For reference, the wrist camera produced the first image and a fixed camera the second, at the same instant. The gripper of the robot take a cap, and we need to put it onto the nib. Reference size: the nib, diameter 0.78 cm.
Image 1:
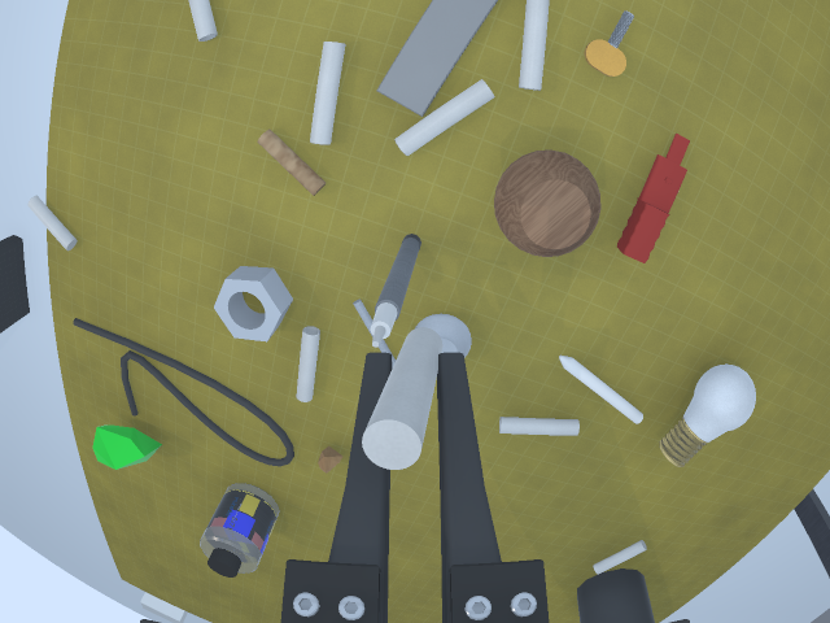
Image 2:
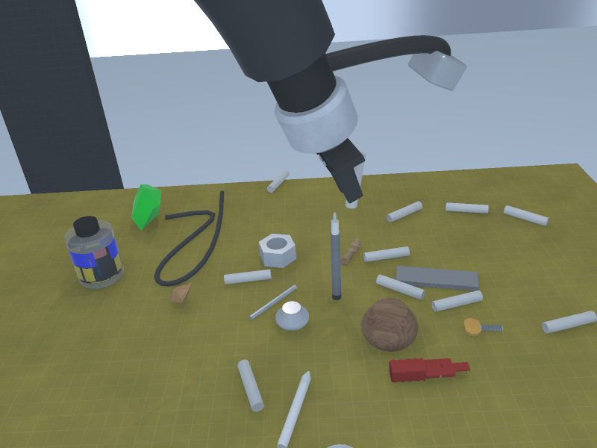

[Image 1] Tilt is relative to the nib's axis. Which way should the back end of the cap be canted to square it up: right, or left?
It should be canted right.
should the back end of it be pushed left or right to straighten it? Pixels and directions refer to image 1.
right
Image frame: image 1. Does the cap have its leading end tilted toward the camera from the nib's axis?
no
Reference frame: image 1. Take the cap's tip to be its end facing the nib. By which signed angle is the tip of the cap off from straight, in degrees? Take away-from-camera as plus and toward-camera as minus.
+10°
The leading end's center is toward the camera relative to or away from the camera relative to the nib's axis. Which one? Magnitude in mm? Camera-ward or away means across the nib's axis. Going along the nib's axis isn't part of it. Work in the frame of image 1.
13.4 mm toward
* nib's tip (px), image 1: (375, 344)
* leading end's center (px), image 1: (423, 345)
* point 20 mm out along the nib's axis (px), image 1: (363, 379)
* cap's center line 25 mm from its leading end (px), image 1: (411, 382)
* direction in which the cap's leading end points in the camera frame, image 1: [0.13, -0.28, 0.95]
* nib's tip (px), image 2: (334, 212)
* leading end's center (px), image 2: (350, 206)
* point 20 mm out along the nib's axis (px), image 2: (334, 194)
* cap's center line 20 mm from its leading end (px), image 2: (354, 186)
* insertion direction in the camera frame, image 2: [0.06, 0.84, 0.54]
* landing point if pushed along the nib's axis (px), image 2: (351, 219)
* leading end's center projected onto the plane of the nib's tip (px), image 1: (427, 320)
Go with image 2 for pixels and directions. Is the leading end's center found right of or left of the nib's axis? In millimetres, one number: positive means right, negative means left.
15.4
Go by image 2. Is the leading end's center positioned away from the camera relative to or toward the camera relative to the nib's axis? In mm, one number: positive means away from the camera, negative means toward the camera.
-11.9
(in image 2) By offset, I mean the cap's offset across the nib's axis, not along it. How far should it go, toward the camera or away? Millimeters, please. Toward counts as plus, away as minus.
-11.9 mm
